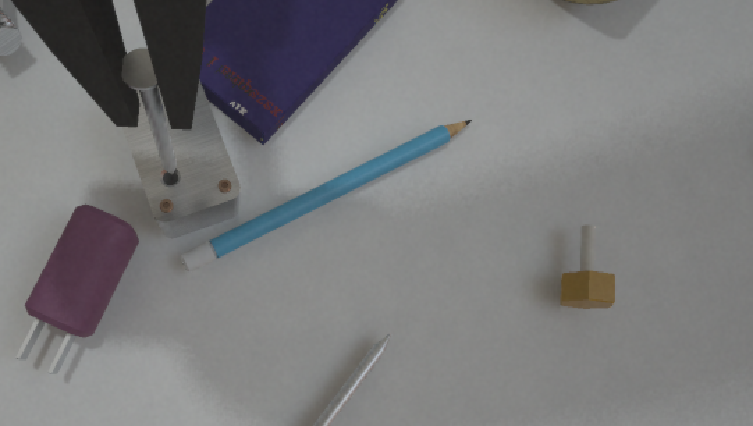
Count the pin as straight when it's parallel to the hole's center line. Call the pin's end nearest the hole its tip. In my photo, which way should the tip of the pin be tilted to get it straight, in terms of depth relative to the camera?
Away from the camera
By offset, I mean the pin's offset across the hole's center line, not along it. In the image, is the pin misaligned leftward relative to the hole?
No
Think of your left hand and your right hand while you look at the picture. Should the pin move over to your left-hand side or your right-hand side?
It should move over to the left-hand side.
